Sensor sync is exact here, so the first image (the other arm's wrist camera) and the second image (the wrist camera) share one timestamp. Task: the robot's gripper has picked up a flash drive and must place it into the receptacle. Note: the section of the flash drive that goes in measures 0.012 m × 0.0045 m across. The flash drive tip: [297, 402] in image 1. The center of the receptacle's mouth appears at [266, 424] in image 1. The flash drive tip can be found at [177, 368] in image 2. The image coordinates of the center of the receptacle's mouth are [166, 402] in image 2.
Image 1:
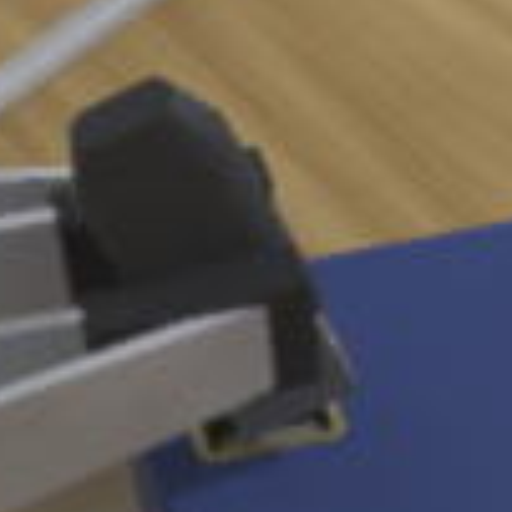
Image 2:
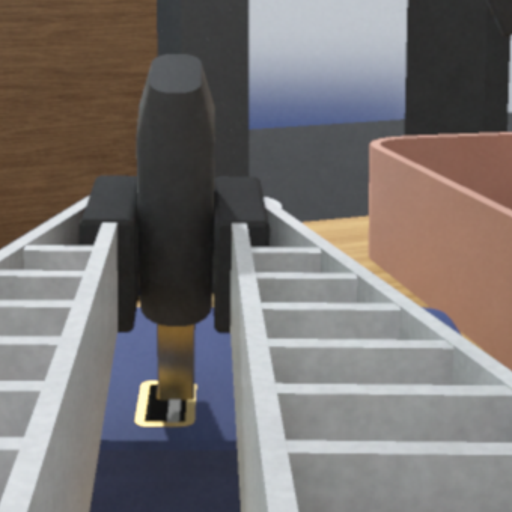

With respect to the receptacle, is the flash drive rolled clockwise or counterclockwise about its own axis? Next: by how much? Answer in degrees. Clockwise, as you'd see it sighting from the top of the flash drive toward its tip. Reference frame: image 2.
Counterclockwise, 1°

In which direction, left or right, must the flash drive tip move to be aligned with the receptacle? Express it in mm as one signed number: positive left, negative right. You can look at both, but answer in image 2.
+1.3

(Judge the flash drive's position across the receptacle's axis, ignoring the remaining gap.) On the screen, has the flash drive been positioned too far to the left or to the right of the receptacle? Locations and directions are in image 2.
It has been positioned too far to the right.

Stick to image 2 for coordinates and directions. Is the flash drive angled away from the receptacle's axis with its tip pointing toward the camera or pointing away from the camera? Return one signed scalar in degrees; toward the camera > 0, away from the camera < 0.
-20

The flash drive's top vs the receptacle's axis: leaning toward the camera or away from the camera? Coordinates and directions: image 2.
Toward

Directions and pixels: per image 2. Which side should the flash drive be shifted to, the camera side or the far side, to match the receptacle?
The camera side, 2.8 mm.

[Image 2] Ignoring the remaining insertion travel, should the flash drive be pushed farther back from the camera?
No.

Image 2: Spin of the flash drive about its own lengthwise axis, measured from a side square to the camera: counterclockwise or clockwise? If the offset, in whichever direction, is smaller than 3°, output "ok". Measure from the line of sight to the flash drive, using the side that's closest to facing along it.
ok
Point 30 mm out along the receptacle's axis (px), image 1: [252, 186]
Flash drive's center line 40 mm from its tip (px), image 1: [125, 121]
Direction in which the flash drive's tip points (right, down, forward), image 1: [0.42, 0.67, 0.61]
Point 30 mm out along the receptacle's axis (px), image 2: [164, 163]
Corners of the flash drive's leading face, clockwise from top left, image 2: [160, 337], [195, 338], [194, 401], [157, 401]
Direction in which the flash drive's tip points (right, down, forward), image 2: [0.00, 0.87, 0.49]
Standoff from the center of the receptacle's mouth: 3.4 mm
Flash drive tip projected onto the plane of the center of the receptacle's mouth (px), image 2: [177, 393]
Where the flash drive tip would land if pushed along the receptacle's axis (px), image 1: [298, 427]

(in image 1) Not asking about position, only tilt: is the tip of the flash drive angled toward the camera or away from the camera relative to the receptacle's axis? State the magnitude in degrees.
Away, 5°

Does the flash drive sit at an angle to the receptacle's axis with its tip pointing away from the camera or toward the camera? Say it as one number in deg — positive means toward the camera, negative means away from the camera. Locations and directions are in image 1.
-5
